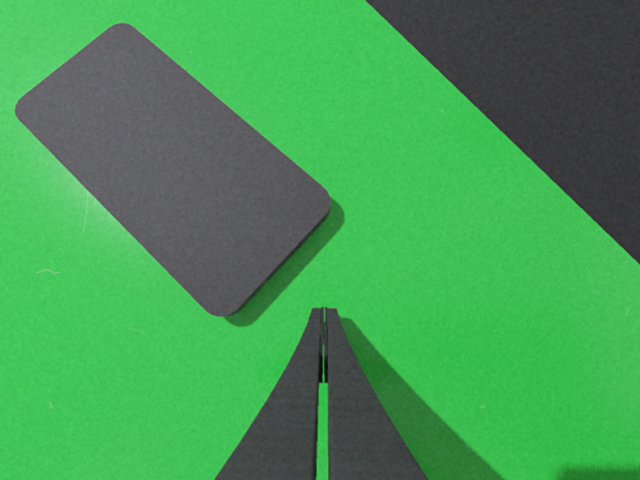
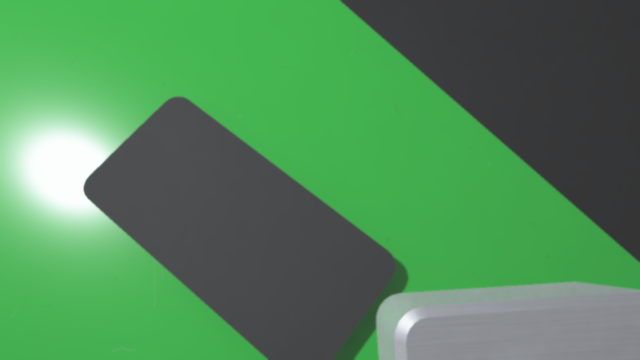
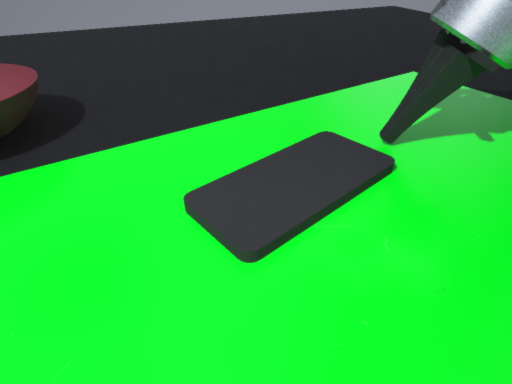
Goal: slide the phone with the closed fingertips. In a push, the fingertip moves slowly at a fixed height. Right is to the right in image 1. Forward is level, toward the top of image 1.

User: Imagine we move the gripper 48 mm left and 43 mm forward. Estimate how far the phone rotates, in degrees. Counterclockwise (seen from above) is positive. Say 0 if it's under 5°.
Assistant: 0
